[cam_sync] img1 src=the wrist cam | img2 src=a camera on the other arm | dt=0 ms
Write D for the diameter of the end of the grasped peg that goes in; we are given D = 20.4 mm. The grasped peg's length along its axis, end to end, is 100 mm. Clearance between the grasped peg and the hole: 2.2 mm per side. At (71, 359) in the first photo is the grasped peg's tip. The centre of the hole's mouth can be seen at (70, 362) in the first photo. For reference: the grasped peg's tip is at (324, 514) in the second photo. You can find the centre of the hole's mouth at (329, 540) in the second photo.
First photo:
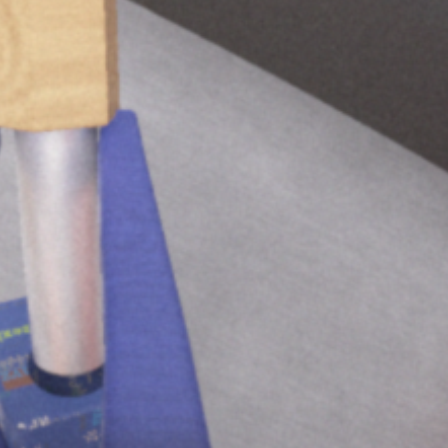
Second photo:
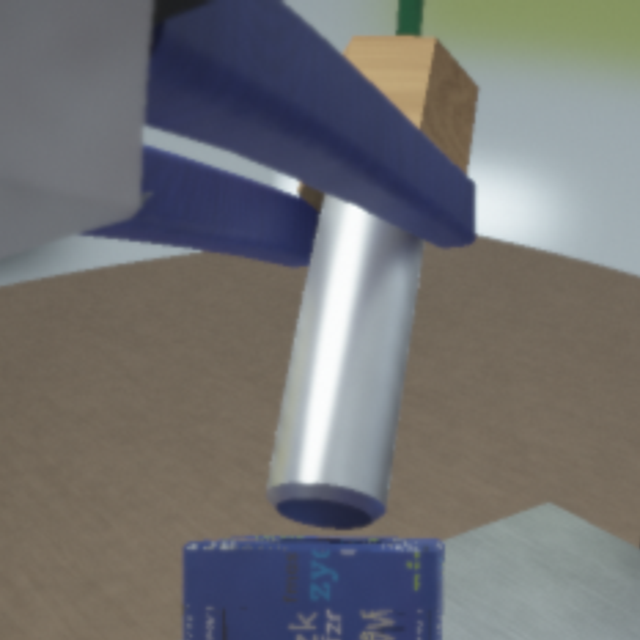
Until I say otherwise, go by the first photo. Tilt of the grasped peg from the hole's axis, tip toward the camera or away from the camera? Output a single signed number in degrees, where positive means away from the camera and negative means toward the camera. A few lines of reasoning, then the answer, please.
Tip at (71, 359)
50 mm back along its center line: (59, 185)
If it were straight, that would be at (63, 216)
The difference has a component of 39.9 px away from the camera
At about 2.51 px/mm, that's 39.9 / 2.51 = 15.9 mm
Its back end leans asin(15.9 / 50) = 19° that way, so its tip points toward the camera
So: -19
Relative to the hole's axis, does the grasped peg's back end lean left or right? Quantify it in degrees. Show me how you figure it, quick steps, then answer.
Tip at (71, 359)
50 mm back along its center line: (59, 185)
If it were straight, that would be at (63, 216)
The difference has a component of 2.6 px left
At about 4.24 px/mm, that's 2.6 / 4.24 = 0.6 mm
Its back end leans asin(0.6 / 50) = 1° that way, so its tip points right
So: Left, 1°
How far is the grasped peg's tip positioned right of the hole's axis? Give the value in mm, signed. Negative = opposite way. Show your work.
Tip at (71, 359), hole at (70, 362)
Gap along the axis ≈ 4.4 mm
Pushed straight in, it lands at (71, 369)
Its miss has a component of 0.7 px right
Scale that way ≈ 3.58 px/mm
Offset = 0.7 / 3.58 = 0.2 mm
So: +0.2
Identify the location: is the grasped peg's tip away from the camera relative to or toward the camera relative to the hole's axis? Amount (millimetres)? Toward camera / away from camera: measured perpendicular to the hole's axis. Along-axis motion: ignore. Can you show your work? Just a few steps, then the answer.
The first photo: tip at (71, 359), hole at (70, 362)
The second photo: tip at (324, 514), hole at (329, 540)
Let g be the gap along the axis, d the offset away from the first photo's camera, and s the offset to the right in the first photo
s ≈ 0.2 mm
In the first photo it looks 0.8 mm out along the axis: 0.64 g + 0.77 d = 0.8
In the second photo it looks 4.4 mm out along the axis: 1.0 g + 0.03 d - 0.01 s = 4.4
Solving: g = 4.5 mm, d = -2.7 mm
So: Toward, 2.7 mm
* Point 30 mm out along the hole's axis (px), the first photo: (66, 287)
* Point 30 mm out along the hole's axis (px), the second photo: (333, 365)
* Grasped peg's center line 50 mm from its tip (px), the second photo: (365, 264)
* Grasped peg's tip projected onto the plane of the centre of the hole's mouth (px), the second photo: (323, 541)
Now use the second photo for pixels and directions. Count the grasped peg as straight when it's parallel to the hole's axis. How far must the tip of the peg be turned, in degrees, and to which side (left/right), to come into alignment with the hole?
7 degrees, right
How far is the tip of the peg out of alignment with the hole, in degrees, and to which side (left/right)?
7 degrees, left
